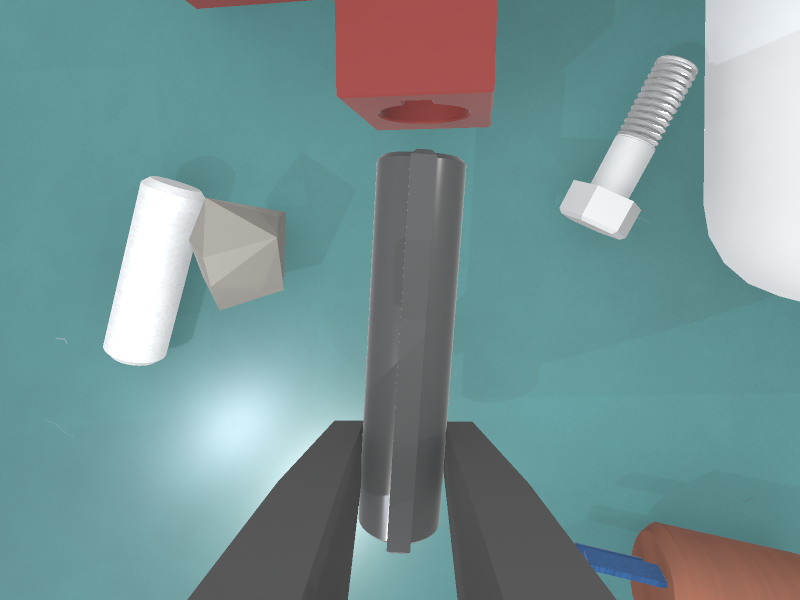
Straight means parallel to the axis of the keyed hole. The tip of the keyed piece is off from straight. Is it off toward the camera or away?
away
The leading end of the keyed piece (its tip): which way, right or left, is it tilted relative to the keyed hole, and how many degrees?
Right, 3°
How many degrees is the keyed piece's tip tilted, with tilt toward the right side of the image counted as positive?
3°
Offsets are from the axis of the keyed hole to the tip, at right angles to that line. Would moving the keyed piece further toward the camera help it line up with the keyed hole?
No
